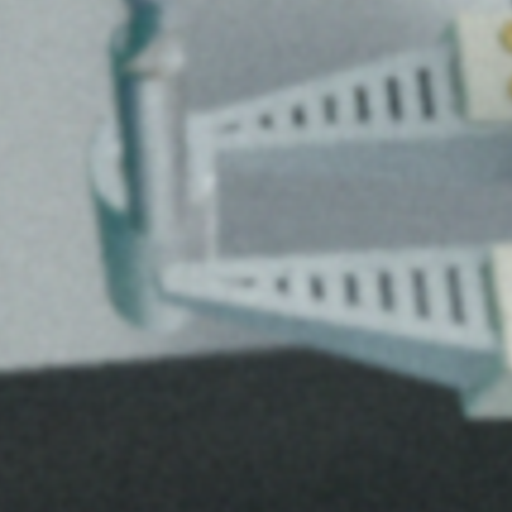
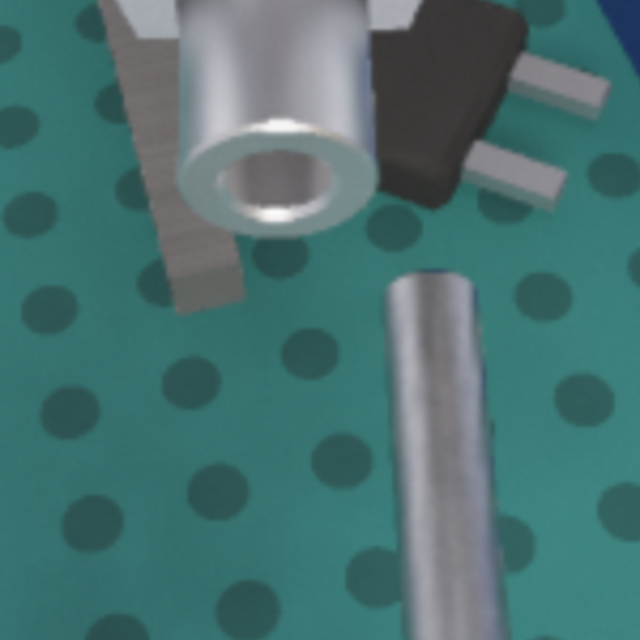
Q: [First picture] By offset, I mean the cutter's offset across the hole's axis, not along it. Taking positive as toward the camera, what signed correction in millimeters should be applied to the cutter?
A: -12 mm
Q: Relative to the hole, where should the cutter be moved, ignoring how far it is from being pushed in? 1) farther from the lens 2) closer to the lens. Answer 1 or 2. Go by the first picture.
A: 1
